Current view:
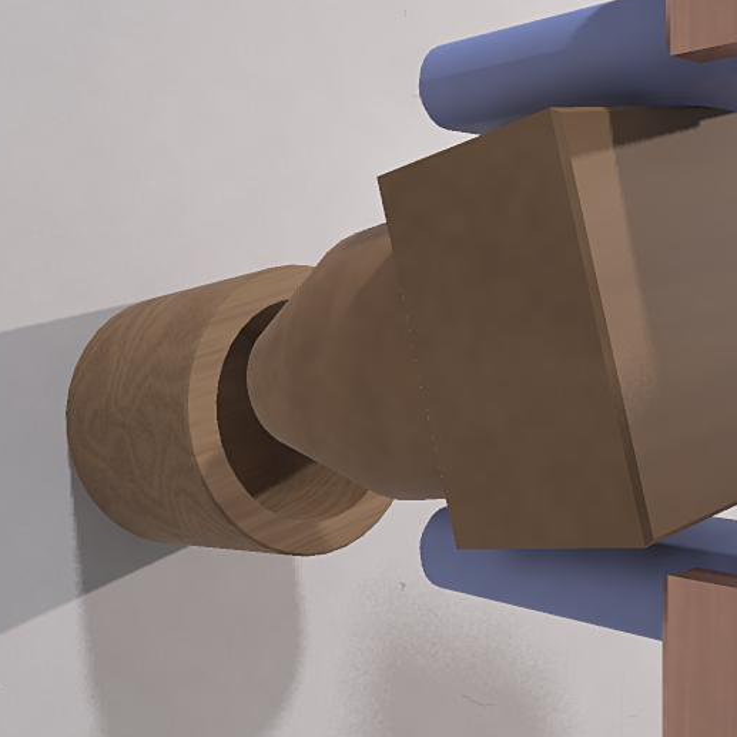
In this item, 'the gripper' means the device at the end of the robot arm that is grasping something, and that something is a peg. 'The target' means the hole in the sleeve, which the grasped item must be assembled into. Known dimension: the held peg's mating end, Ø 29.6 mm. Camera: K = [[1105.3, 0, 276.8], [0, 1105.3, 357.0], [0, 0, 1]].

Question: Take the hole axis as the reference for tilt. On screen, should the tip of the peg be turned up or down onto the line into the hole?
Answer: up

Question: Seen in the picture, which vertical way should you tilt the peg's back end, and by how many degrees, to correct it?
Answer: Down, 3°

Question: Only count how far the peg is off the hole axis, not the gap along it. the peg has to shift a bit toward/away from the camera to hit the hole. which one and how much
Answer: away, 11.7 mm

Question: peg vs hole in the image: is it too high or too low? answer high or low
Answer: high

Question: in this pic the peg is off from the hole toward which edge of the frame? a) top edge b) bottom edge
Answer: a

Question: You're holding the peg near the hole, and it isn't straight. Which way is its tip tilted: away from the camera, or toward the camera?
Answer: toward
